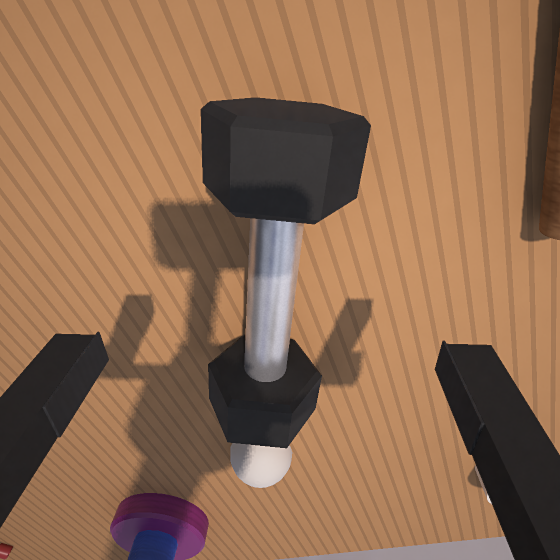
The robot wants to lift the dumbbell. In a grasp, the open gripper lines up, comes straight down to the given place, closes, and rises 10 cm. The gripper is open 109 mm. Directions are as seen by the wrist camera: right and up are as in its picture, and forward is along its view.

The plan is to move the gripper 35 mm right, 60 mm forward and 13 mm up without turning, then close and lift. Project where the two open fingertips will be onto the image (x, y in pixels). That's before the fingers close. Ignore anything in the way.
(231, 297) and (458, 301)

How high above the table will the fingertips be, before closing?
32 mm

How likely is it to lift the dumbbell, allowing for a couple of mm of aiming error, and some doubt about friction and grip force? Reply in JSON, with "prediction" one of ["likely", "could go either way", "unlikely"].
{"prediction": "could go either way"}
